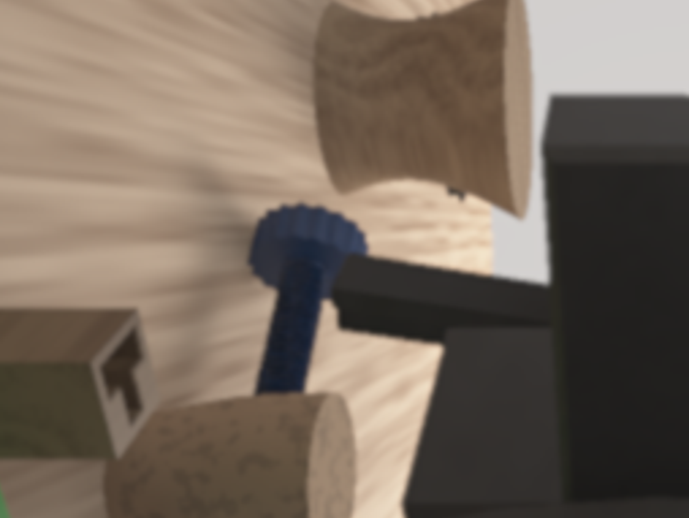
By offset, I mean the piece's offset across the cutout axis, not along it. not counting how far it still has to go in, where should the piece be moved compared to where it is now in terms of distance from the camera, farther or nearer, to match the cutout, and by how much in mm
nearer, 6.3 mm
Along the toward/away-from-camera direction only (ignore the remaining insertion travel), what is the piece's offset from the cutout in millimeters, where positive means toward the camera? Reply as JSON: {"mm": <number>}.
{"mm": -6.3}
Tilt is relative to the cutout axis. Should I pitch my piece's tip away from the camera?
Yes.
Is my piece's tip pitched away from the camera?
No.
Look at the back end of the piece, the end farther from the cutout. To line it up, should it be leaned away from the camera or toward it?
Toward it
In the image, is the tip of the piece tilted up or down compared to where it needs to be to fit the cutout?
up
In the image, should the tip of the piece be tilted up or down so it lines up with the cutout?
down
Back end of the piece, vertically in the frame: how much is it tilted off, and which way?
9°, down
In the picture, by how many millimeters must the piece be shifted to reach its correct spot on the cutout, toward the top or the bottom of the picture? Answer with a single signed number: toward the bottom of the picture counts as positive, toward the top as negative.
+9.3 mm
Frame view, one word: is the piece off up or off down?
up
